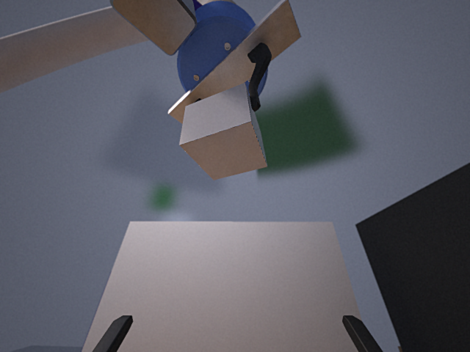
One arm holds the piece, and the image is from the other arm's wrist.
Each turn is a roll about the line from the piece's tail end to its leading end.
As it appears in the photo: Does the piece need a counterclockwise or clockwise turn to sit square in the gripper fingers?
counterclockwise
